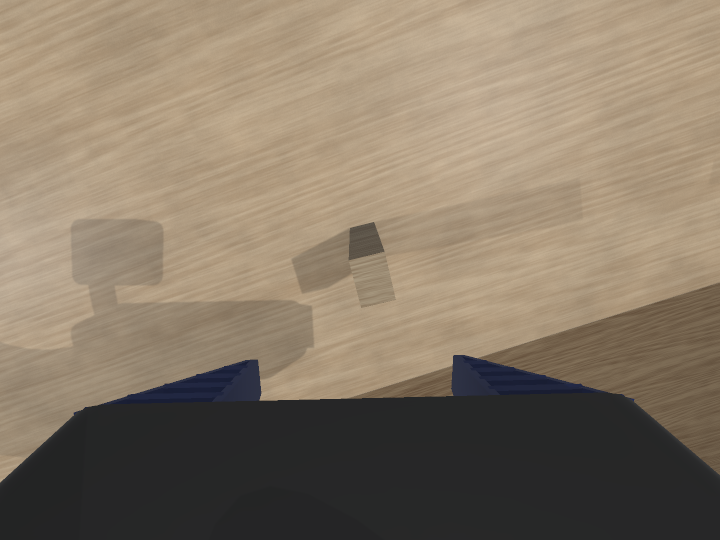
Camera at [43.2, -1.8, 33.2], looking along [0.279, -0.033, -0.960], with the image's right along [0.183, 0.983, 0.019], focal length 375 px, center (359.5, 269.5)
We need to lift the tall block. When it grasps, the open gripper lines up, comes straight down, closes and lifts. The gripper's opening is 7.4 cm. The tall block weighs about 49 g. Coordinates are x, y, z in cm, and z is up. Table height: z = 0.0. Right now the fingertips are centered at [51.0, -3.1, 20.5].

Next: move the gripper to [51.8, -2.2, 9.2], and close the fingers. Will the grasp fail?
No.

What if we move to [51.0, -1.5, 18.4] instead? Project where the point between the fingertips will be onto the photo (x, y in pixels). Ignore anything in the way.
[392, 341]

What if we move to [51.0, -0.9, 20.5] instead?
[412, 364]

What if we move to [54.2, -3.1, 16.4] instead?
[367, 385]

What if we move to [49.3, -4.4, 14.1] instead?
[325, 286]

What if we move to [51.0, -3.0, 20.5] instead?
[360, 373]

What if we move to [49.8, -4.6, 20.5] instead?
[310, 354]

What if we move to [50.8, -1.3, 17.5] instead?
[393, 327]

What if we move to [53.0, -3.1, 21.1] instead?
[366, 428]
